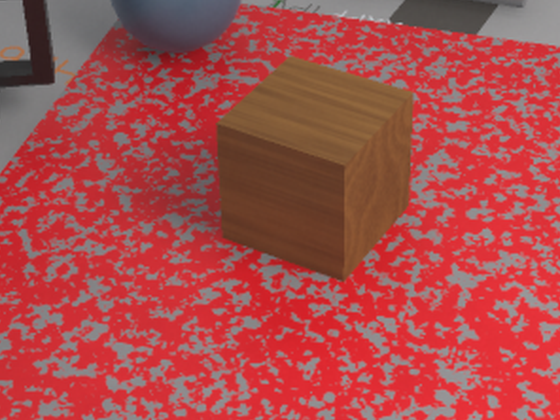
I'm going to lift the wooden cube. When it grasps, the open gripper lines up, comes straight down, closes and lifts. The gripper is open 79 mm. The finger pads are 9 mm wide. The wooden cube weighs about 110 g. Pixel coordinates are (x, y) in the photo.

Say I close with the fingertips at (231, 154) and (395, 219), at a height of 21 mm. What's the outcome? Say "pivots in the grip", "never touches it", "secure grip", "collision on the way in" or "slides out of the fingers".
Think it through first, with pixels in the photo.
Way in: clear.
The fingers overlap it by 36 mm from their tips.
Width at the pads: 57 mm
Once gripped, the pads press on it head-on.
Weight: about 110 g
Center of mass: (316, 166), 4 mm horizontally from the middle of where it's gripped
The pads can hold that.
Answer: secure grip
